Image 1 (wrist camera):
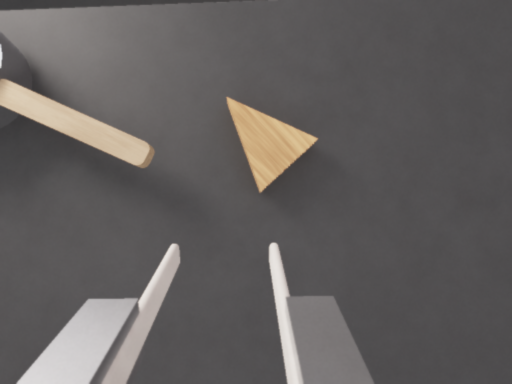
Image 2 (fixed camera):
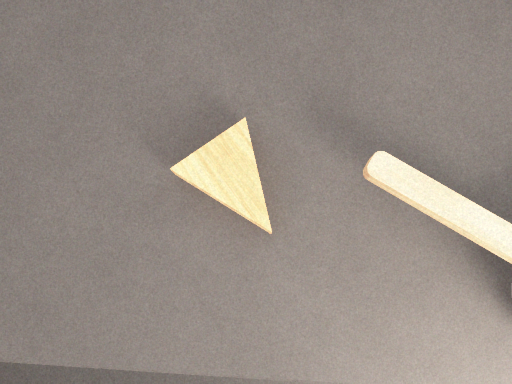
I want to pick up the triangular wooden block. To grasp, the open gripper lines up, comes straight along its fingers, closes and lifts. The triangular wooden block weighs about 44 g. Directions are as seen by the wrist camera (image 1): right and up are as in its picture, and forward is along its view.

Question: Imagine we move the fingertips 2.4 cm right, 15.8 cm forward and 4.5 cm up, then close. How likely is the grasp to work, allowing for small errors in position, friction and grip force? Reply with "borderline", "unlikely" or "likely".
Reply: borderline

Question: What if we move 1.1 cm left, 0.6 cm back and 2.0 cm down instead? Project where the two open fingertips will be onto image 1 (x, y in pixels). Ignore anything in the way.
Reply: (151, 303) and (244, 302)

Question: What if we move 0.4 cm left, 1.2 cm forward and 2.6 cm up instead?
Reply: (177, 193) and (259, 193)

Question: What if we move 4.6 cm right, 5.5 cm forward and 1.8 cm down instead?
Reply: (276, 263) and (338, 263)

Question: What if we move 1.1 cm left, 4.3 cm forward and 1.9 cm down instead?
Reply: (179, 270) and (246, 270)
